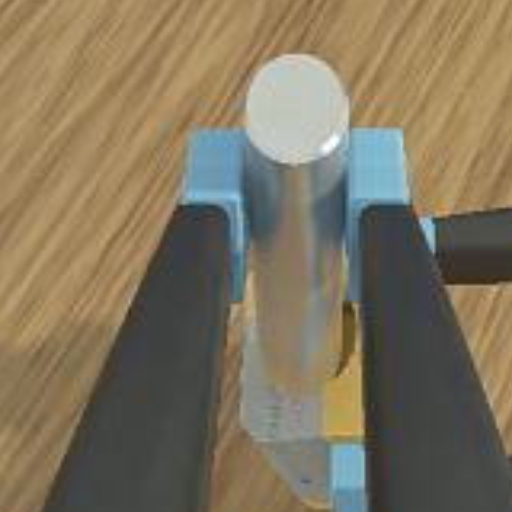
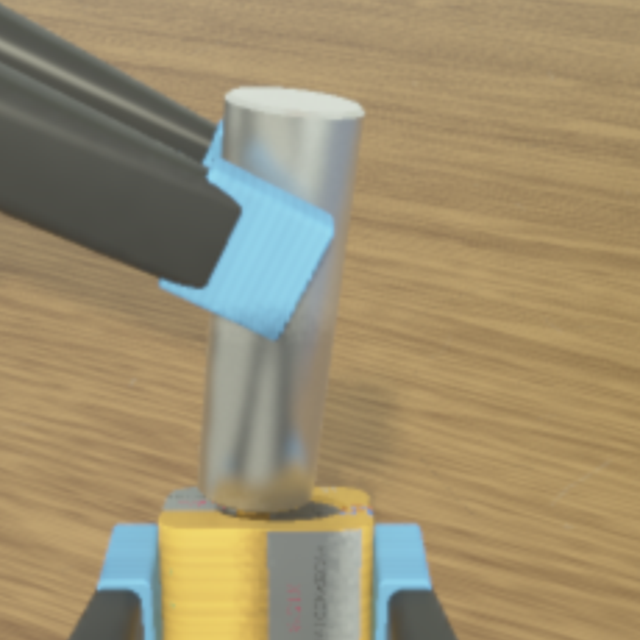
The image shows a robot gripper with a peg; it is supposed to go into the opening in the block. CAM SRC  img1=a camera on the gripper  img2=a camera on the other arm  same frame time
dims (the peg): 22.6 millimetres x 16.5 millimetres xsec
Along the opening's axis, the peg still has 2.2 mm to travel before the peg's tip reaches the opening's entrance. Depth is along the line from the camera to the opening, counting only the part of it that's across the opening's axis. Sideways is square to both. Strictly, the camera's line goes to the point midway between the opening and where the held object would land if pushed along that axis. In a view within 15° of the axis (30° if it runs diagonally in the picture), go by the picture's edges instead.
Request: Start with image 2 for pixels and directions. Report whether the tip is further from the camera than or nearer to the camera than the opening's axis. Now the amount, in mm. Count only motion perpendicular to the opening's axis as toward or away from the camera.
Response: 2.1 mm further
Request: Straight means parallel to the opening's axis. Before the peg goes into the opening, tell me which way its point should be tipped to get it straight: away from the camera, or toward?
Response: Toward
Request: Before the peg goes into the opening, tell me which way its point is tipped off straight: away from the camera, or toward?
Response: Away
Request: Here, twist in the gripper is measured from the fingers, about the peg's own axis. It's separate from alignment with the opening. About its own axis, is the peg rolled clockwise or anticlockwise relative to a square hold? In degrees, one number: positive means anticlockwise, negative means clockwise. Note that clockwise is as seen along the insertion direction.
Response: 0
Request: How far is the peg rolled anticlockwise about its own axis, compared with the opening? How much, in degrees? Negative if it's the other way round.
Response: 1
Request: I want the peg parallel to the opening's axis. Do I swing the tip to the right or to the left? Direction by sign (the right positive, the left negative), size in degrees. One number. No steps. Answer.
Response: 6
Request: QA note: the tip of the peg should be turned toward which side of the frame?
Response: Right
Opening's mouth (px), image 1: (312, 328)
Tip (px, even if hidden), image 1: (299, 348)
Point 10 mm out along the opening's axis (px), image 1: (299, 306)
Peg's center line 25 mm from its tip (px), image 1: (298, 277)
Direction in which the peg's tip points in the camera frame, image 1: [-0.01, 0.62, 0.78]
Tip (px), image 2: (254, 492)
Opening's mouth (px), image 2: (281, 506)
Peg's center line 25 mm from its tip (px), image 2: (267, 374)
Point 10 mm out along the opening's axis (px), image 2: (280, 456)
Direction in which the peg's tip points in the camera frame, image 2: [-0.11, 0.83, 0.55]
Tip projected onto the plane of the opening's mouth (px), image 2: (254, 503)
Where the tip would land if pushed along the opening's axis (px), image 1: (302, 352)
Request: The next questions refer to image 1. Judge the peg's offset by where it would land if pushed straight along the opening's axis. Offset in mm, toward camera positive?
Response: 3.5 mm
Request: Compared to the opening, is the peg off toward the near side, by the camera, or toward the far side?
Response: Toward the near side, 3.5 mm.
